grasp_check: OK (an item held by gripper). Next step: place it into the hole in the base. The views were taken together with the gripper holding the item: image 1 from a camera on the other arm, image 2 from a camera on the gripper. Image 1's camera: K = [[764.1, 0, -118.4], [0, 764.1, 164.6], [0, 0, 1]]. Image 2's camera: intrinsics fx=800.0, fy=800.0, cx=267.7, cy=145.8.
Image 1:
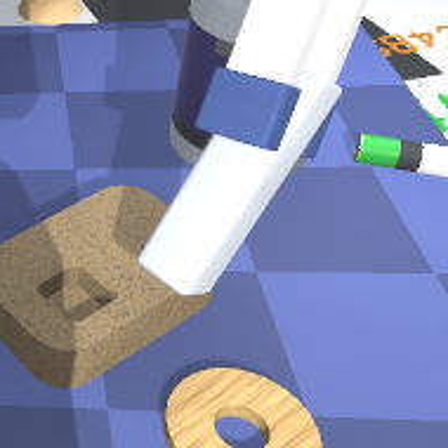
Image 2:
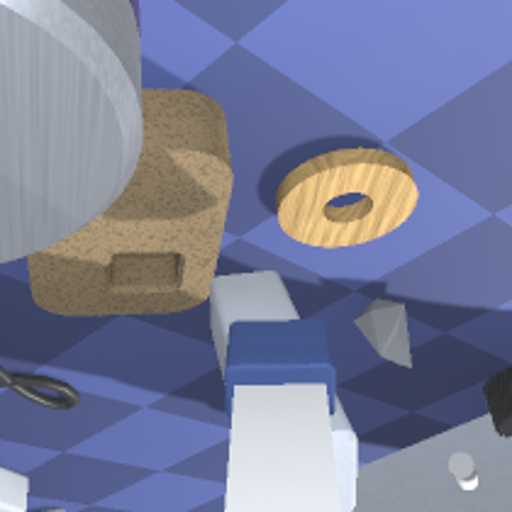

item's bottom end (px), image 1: (171, 277)
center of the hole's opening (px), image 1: (74, 289)
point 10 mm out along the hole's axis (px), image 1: (76, 265)
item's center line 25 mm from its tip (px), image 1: (223, 196)
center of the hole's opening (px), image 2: (144, 273)
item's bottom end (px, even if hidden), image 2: (245, 303)
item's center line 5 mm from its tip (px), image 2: (248, 314)
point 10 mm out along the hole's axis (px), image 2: (145, 309)
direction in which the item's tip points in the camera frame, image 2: [-0.19, -0.28, 0.94]
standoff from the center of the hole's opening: 16.2 mm
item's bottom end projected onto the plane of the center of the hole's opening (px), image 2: (238, 243)
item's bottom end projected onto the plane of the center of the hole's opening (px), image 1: (163, 317)
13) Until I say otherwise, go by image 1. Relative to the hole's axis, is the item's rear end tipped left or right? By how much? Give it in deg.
21.0 degrees right
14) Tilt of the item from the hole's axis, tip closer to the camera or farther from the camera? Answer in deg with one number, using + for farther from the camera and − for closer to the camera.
-27.1
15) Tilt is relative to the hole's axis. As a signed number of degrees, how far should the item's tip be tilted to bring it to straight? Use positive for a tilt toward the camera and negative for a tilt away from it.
-27.1°
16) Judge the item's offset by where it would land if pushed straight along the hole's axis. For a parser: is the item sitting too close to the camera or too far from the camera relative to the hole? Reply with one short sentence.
It is too close to the camera.
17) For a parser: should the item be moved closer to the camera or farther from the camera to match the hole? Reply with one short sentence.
It should be moved farther from the camera.
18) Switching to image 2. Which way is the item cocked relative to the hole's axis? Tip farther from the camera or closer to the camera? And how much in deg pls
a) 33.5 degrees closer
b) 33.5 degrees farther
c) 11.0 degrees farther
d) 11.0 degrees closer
b
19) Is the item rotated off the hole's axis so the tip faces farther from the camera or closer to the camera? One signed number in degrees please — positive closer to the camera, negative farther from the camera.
-33.5
